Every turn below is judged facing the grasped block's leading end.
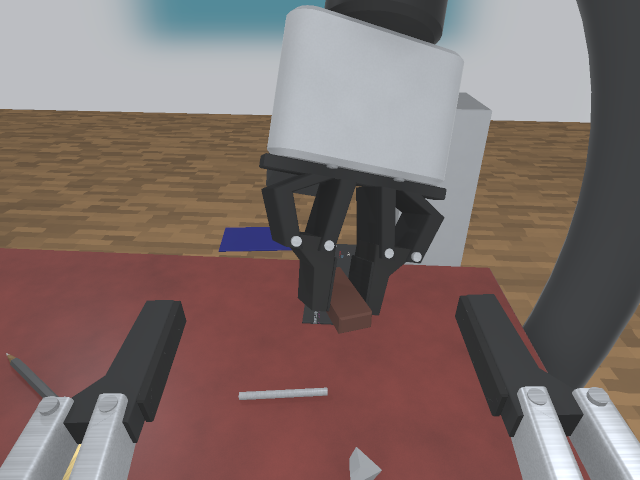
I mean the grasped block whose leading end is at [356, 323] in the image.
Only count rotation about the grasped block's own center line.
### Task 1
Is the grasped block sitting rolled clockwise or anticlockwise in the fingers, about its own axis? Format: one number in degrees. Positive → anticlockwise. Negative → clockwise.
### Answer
15
